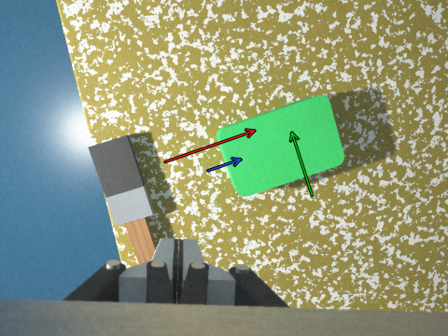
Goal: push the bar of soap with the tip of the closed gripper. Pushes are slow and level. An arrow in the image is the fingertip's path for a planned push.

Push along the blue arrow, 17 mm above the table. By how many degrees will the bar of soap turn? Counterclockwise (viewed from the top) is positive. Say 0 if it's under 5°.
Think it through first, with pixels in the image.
The push goes from (208, 170) to (240, 159).
In the image, it goes mostly right.
The center of mass is at (277, 145).
The push's line passes through the center of mass.
Pushing right, through the center of mass, slides it with almost no turn.
Answer: 0
